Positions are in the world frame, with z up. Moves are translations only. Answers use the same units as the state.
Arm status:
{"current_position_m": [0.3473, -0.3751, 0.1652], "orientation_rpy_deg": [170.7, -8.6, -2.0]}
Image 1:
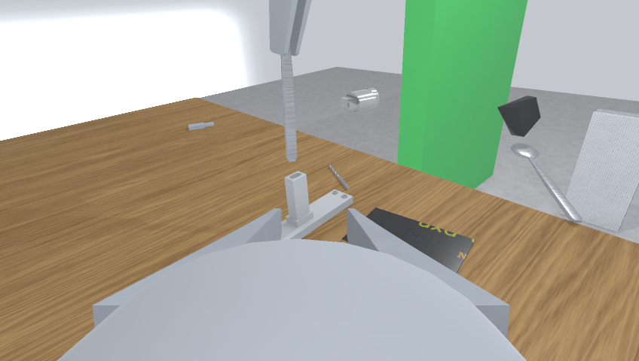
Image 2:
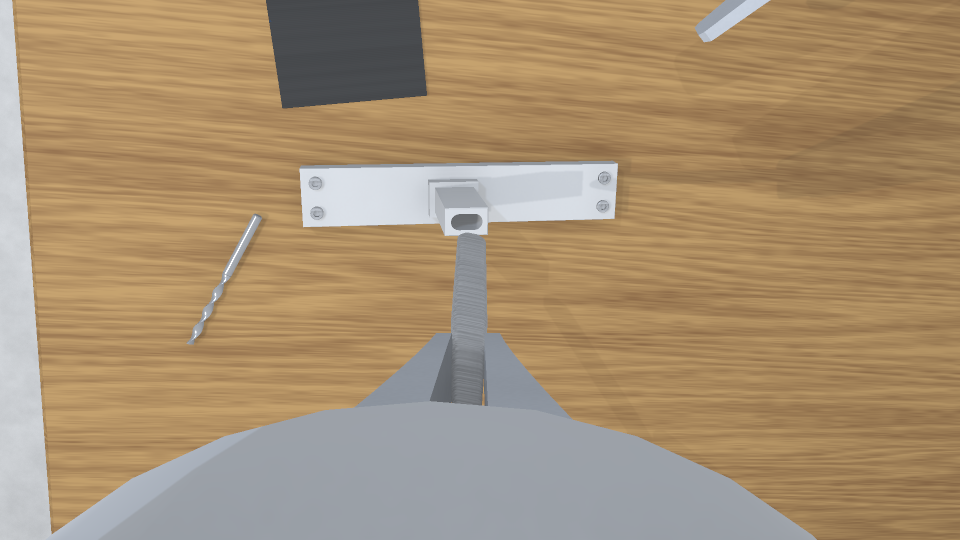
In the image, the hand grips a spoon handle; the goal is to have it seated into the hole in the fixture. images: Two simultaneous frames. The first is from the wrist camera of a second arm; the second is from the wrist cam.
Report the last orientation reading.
[170.7, -8.6, -2.0]
